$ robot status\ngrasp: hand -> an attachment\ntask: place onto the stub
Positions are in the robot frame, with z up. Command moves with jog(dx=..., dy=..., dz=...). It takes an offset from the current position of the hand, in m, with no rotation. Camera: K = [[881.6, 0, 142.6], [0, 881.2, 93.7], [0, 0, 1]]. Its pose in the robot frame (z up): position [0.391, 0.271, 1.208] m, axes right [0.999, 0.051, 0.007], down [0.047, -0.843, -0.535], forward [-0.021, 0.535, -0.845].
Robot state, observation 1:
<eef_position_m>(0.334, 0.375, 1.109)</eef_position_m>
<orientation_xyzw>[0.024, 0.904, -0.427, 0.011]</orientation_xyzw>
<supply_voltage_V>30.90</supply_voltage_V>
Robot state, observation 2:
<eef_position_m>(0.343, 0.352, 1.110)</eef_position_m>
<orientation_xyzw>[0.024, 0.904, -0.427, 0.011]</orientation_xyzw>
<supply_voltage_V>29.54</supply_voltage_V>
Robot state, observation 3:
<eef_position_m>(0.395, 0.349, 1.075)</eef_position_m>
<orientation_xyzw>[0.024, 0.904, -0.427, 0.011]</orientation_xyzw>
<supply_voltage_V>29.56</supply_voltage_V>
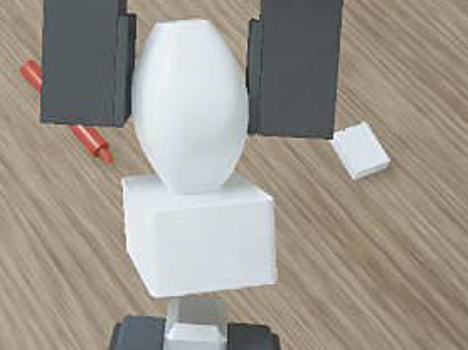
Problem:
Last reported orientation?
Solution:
[0.024, 0.904, -0.427, 0.011]
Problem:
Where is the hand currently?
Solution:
(0.395, 0.349, 1.075)
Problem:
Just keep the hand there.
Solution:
jog(dx=0.000, dy=0.000, dz=0.000)
